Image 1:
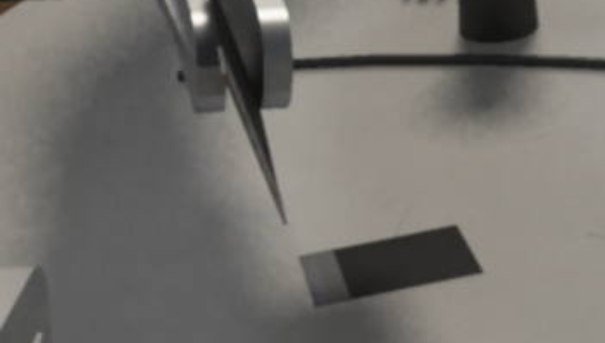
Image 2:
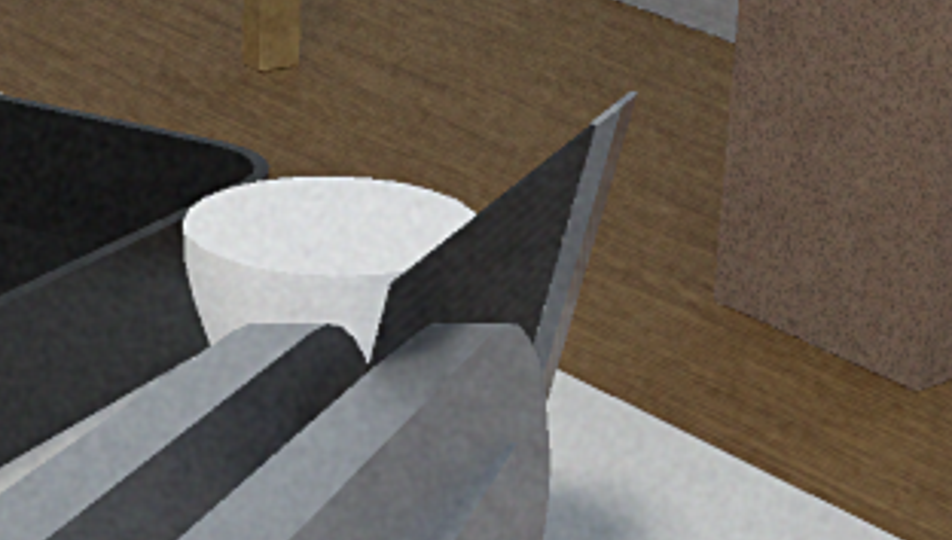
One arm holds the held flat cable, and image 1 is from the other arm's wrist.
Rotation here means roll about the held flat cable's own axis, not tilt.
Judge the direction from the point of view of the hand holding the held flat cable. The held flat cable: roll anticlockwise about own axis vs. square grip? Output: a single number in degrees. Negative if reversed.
-19.9

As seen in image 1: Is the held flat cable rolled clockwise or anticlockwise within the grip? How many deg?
19.9° anticlockwise

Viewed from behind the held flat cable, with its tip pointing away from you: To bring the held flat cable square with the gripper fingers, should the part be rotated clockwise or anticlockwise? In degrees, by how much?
19.9° anticlockwise

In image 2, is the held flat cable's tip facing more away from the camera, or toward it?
away

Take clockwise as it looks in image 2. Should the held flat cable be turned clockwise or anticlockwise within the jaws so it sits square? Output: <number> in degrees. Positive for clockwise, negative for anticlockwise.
-19.9
